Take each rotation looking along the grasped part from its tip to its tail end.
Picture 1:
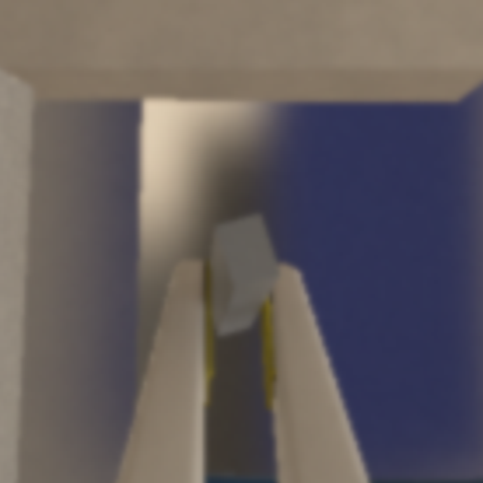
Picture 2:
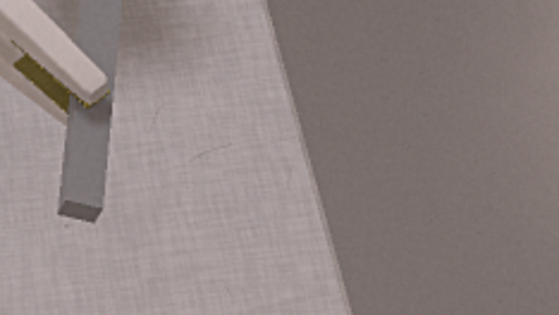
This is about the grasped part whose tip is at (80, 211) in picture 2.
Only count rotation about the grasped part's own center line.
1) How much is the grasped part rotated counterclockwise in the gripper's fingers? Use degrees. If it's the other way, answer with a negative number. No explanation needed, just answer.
-18

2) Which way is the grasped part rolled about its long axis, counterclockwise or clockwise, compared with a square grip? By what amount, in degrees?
Clockwise, 18°

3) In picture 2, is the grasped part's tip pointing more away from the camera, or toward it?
Toward
